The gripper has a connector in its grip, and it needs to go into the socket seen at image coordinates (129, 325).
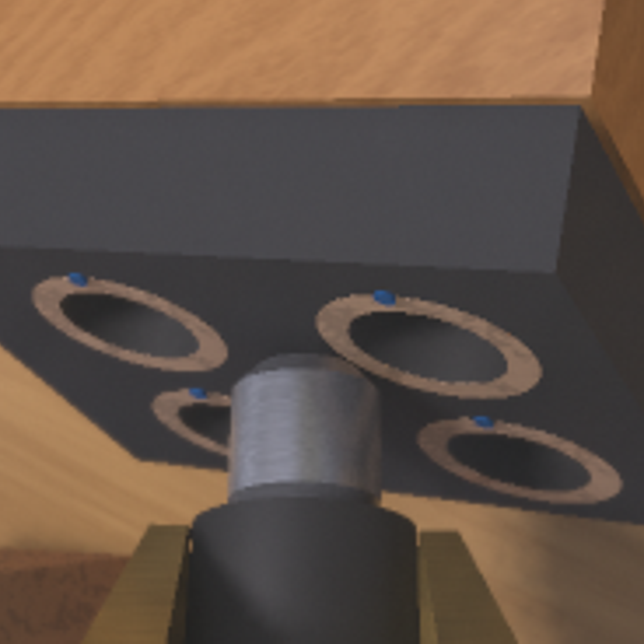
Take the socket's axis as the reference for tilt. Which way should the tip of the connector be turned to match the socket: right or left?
Right

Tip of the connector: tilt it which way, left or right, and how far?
13° to the right

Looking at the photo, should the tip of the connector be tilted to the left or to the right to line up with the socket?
To the right.

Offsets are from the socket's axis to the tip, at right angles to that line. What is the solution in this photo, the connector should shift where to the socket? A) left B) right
A

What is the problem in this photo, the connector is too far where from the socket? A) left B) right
B

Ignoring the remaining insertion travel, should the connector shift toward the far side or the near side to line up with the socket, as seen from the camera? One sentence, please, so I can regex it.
It should shift toward the far side.

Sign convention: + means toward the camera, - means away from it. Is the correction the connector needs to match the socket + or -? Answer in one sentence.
The correction is -.

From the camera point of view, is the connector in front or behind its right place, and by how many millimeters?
In front, 6.6 mm
